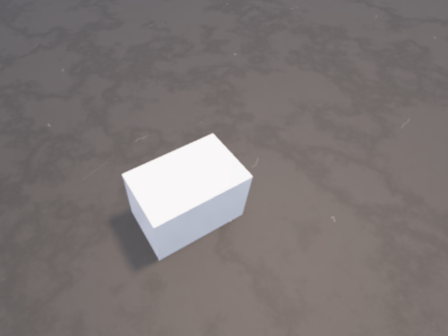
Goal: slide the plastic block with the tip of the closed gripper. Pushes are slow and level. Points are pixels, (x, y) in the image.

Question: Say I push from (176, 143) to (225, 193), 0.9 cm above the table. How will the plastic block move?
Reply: It slides, and turns clockwise by about 55° (seen from above).
